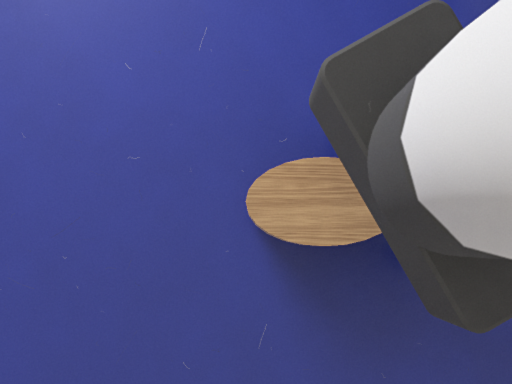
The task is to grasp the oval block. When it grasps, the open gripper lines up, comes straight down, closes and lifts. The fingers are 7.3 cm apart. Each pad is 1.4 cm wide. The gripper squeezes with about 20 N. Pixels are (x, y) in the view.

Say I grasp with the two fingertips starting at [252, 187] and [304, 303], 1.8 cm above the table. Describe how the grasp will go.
A finger hits the oval block on the way in.
